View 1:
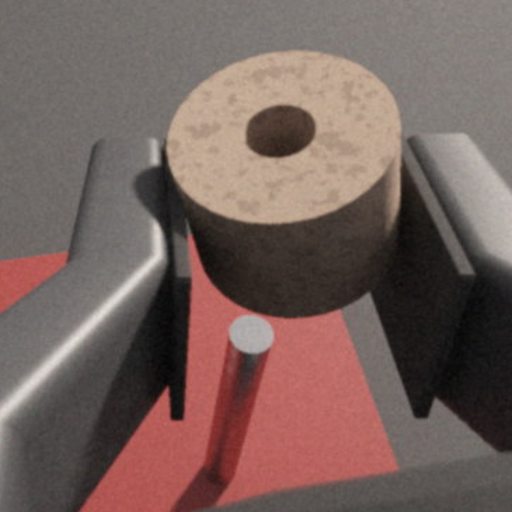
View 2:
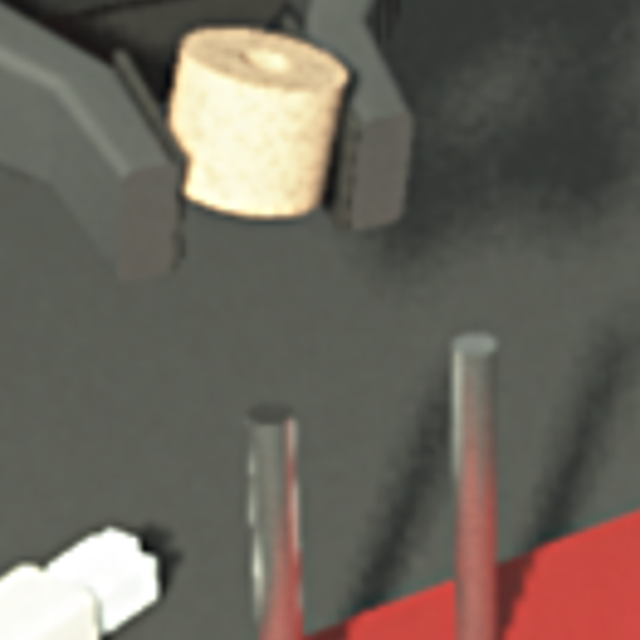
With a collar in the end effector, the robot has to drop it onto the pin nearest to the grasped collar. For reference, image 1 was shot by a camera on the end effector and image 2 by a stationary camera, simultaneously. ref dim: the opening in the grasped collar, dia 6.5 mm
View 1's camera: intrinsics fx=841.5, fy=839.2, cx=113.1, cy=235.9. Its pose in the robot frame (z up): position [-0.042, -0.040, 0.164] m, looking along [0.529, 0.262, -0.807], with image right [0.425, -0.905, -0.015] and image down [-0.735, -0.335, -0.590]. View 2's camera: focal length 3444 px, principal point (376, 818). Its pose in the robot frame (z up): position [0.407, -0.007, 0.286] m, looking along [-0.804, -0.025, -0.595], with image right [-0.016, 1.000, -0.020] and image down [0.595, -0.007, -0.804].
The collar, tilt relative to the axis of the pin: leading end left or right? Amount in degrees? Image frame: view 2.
13 deg left
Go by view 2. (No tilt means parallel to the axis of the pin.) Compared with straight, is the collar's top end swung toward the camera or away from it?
The top end is swung away from the camera.
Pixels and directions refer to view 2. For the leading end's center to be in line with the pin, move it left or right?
Right
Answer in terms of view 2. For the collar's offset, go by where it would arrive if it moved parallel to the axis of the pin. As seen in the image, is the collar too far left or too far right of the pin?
Too far left
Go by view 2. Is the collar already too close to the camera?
No
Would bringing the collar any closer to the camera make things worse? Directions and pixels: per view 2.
No
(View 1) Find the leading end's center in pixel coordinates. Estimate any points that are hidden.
(294, 234)
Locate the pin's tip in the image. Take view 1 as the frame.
(251, 334)
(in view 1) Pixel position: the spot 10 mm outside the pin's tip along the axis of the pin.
(260, 295)
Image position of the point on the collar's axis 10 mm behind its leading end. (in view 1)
(286, 174)
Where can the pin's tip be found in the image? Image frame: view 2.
(270, 413)
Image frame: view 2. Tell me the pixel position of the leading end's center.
(241, 183)
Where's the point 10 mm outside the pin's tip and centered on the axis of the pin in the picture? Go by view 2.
(267, 345)
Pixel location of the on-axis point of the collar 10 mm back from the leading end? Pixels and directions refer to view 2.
(255, 107)
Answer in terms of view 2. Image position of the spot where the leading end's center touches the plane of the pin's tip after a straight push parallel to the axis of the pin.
(251, 395)
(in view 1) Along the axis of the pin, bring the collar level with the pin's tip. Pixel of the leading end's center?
(258, 369)
